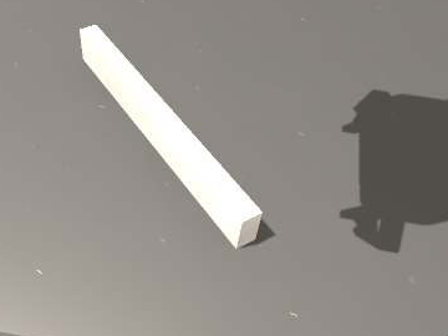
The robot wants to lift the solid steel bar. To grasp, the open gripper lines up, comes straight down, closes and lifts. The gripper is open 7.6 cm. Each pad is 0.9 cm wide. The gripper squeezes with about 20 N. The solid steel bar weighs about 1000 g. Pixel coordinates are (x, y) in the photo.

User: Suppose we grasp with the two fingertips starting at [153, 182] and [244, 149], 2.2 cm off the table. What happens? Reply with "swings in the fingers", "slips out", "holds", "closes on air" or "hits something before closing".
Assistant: swings in the fingers
